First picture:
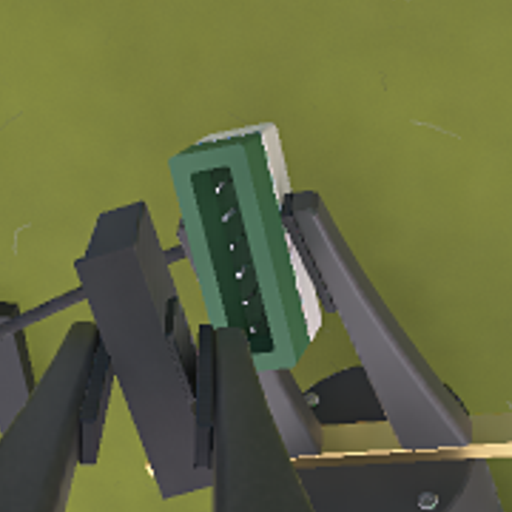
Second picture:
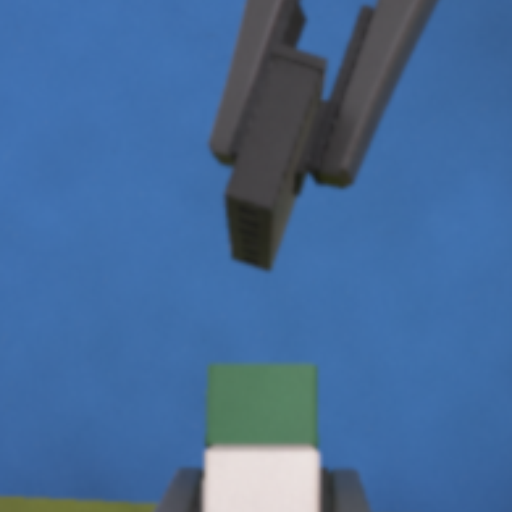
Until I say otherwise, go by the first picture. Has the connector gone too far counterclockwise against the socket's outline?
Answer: Yes

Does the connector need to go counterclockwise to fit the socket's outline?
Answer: No

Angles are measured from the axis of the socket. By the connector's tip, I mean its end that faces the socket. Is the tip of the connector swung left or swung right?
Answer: It's swung left.

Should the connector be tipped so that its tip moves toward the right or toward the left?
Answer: Its tip should move toward the right.

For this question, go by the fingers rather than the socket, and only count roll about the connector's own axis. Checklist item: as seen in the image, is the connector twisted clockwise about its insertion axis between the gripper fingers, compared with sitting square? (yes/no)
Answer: No

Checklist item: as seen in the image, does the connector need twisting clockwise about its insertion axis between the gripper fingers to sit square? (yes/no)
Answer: Yes

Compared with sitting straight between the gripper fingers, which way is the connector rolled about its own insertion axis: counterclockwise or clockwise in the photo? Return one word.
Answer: counterclockwise

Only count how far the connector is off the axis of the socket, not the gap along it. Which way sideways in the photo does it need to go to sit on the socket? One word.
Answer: right

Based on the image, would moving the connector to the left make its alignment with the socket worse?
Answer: Yes

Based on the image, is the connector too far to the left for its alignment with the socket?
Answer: Yes

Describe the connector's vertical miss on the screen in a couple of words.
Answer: Too far up
